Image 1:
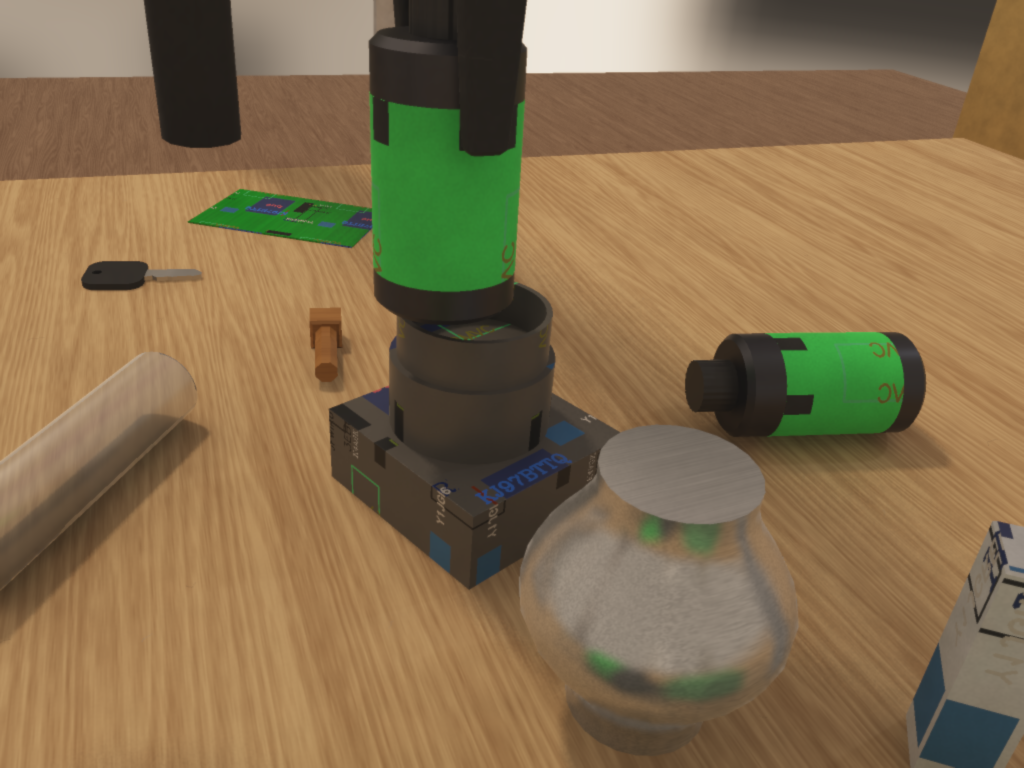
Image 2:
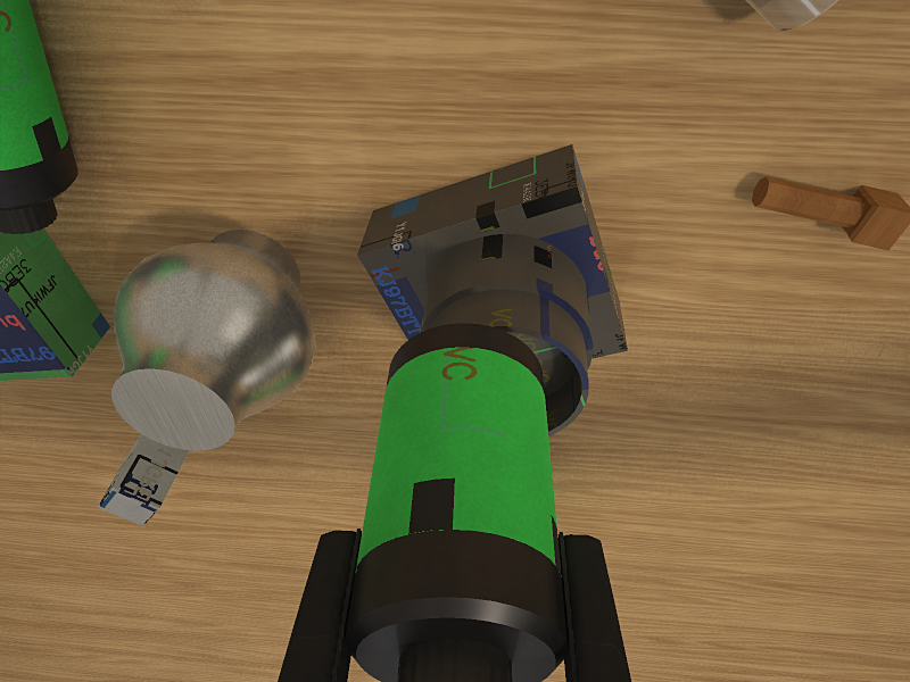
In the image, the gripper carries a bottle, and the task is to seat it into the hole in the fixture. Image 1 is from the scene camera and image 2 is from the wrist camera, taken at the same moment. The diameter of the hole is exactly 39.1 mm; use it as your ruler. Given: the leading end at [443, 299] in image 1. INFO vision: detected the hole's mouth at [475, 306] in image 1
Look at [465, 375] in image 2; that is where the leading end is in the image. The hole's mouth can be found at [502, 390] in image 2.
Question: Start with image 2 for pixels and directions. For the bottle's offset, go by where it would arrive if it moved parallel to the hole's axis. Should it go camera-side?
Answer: No.
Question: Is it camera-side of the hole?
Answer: Yes.
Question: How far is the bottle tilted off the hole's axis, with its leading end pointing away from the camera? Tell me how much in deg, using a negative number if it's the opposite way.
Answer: -0.2
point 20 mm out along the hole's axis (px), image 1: [478, 237]
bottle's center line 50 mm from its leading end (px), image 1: [447, 96]
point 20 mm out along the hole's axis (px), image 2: [500, 454]
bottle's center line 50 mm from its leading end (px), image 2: [458, 582]
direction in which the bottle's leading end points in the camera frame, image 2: [0.04, -0.67, 0.74]
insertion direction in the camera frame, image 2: [0.09, -0.67, 0.74]
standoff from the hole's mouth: 7.4 mm
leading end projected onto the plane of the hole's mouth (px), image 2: [468, 353]
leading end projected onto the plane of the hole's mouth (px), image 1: [443, 326]
